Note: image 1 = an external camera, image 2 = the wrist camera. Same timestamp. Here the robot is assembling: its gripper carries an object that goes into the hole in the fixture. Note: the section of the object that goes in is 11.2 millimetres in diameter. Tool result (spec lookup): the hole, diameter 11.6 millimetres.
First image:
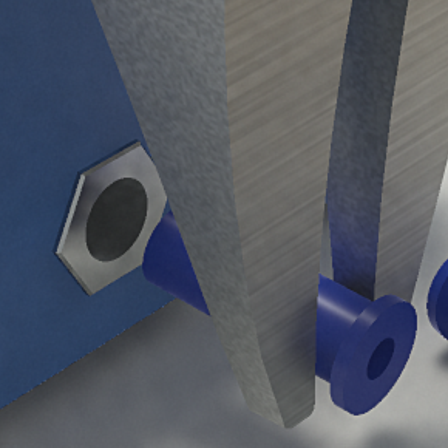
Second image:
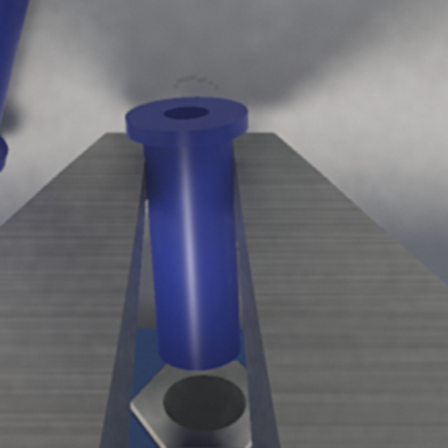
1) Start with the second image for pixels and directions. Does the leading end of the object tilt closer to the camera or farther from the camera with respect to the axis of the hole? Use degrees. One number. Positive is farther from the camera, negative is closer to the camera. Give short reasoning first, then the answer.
Leading end at (199, 348)
30 mm back along its center line: (187, 137)
If it were straight, that would be at (200, 147)
The difference has a component of 11.7 px farther from the camera
At about 3.39 px/mm, that's 11.7 / 3.39 = 3.5 mm
Its tail end leans asin(3.5 / 30) = 7° that way, so its leading end points closer to the camera
Answer: -7

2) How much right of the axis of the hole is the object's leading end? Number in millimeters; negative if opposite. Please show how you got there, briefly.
Leading end at (199, 348), hole at (204, 401)
Gap along the axis ≈ 8.9 mm
Pushed straight in, it lands at (199, 399)
Its miss has a component of 5.4 px left
Scale that way ≈ 7.16 px/mm
Offset = 5.4 / 7.16 = 0.8 mm
Answer: -0.8

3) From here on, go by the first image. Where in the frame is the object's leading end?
(170, 244)

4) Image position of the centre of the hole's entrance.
(116, 219)

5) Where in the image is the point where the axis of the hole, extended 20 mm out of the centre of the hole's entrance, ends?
(231, 273)

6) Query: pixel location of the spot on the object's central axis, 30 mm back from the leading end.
(359, 347)

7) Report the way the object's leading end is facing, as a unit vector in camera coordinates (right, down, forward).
[-0.75, -0.37, 0.55]

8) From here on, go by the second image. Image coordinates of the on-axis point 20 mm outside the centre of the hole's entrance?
(205, 281)

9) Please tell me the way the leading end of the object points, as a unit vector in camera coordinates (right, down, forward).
[0.05, 0.94, 0.34]

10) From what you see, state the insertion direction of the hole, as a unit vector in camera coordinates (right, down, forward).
[0.00, 0.89, 0.45]

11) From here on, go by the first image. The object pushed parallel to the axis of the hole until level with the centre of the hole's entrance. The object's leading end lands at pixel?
(121, 220)

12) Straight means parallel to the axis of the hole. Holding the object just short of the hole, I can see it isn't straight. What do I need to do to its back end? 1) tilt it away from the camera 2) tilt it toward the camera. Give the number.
2

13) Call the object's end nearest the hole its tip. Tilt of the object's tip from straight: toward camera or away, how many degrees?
Toward, 7°

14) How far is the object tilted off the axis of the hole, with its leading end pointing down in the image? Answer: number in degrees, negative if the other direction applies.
-3
